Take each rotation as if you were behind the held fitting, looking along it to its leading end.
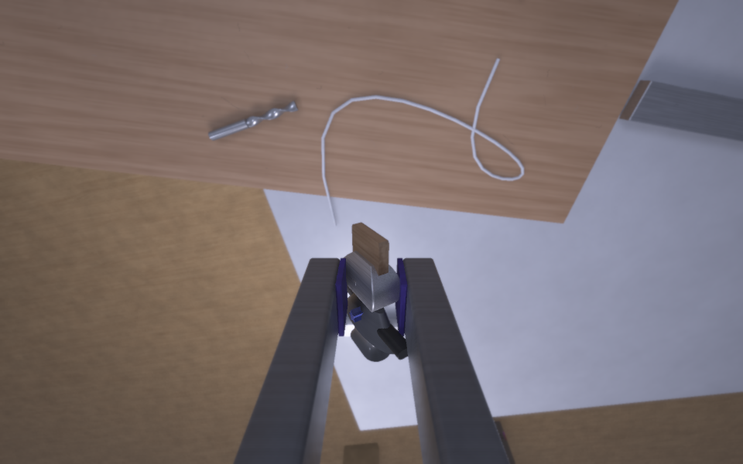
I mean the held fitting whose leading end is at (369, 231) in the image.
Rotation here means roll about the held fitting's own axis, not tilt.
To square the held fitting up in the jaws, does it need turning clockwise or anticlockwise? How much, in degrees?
anticlockwise, 31°
